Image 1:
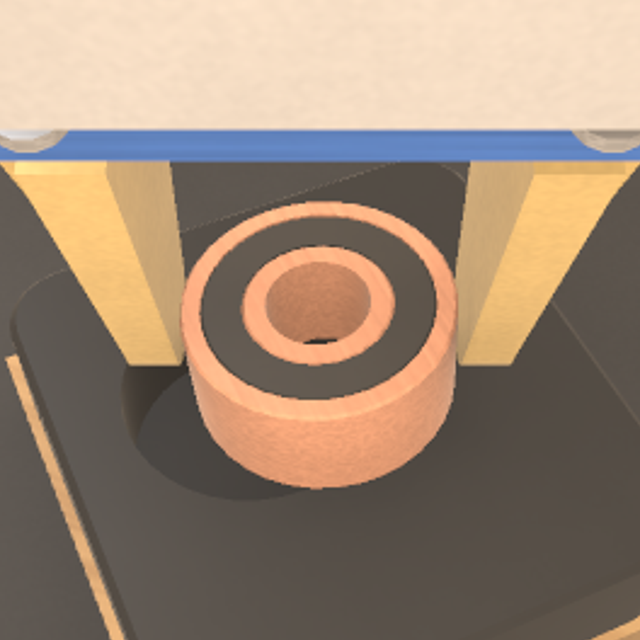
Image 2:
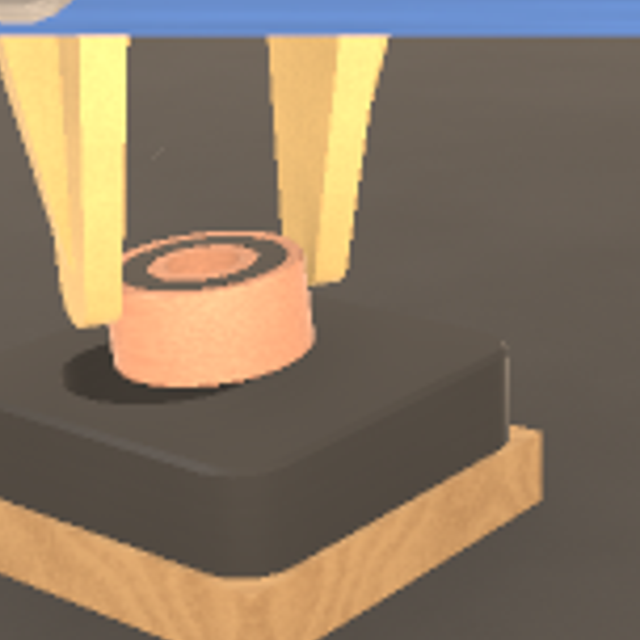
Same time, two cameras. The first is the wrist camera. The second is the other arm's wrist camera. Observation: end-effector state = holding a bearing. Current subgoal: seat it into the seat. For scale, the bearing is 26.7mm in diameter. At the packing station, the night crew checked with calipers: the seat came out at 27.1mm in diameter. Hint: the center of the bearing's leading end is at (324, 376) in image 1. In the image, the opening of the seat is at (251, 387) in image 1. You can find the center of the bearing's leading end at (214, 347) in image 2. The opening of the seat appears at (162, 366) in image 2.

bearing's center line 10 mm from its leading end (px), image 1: (319, 316)
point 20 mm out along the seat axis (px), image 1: (241, 259)
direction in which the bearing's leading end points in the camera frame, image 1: [0.06, 0.57, 0.82]
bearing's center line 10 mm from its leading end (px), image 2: (204, 277)
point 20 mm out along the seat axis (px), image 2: (149, 219)
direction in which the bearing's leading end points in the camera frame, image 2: [0.08, 0.92, 0.37]
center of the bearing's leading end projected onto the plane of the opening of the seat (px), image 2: (215, 354)
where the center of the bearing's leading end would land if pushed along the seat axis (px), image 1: (324, 381)

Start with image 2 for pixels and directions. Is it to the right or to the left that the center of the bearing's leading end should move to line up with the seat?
left

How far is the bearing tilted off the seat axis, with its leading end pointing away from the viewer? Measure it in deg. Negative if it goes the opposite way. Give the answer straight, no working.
1

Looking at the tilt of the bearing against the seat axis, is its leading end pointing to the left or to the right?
right

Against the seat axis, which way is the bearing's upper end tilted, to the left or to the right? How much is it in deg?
left, 3°

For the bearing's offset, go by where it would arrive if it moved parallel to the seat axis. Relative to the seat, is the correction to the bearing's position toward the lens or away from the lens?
Toward the lens

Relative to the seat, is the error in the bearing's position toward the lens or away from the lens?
Away from the lens
